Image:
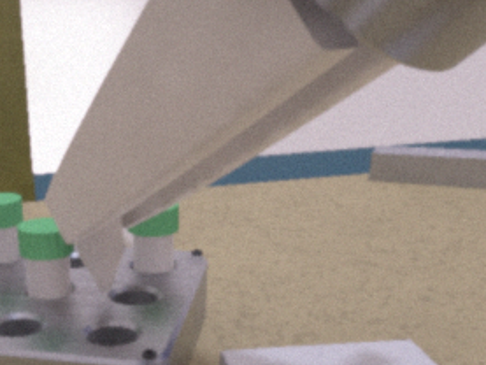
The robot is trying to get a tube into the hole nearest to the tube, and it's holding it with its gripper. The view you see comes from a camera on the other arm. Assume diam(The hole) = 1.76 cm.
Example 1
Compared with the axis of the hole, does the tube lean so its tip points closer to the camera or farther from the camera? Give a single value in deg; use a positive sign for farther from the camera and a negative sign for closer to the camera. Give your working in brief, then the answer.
If it were straight, the tube would be seen about 68° from end-on
It's seen about 68° from end-on
Its tail end leans 68 - 68 = 0°
So: 0

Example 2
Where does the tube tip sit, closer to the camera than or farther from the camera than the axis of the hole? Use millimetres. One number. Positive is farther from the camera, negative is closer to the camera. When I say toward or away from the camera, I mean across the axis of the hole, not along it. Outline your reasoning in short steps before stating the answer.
Tip at (105, 290), hole at (134, 294)
Gap along the axis ≈ 3.5 mm
Pushed straight in, it lands at (105, 298)
Its miss has a component of 3.0 px closer to the camera
Scale that way ≈ 1.01 px/mm
Offset = 3.0 / 1.01 = 3.0 mm
So: -3.0

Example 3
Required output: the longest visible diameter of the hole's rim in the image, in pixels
46 px

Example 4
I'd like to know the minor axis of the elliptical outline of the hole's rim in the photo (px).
17 px

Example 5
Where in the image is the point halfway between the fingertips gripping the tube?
(87, 215)

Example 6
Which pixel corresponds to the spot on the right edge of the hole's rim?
(158, 294)

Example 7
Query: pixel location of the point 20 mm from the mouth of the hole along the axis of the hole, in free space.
(134, 244)

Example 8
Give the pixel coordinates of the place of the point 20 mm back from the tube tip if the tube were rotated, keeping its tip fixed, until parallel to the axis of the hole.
(103, 238)

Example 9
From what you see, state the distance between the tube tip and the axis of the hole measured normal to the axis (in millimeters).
11.4 mm
